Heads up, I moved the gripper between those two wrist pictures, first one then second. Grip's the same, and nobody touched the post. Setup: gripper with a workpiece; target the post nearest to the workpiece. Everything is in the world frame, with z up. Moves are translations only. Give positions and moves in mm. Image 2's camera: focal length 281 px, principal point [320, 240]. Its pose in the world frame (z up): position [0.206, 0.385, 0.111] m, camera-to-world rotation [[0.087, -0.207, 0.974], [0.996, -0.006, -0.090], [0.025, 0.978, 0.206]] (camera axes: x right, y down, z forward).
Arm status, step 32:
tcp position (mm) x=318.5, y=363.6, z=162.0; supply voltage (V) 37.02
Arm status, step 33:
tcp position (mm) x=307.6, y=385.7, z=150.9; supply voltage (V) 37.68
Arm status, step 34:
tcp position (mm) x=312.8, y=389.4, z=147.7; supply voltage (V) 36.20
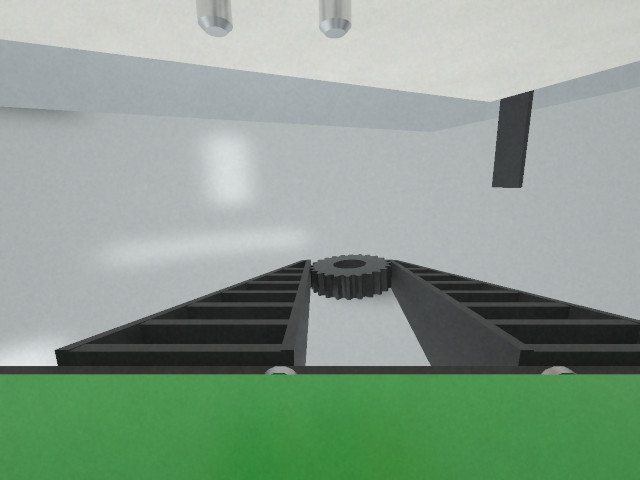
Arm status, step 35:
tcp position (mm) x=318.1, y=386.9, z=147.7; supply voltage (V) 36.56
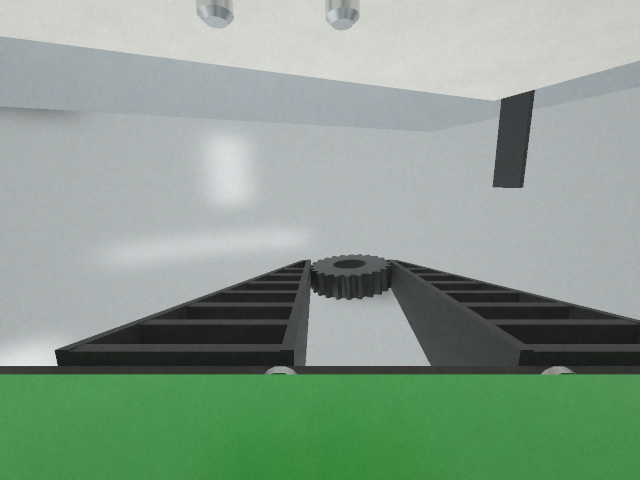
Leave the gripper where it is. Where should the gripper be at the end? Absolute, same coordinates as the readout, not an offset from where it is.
x=318.1, y=386.9, z=147.7
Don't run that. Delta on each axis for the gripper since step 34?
x=5.3, y=-2.5, z=0.0
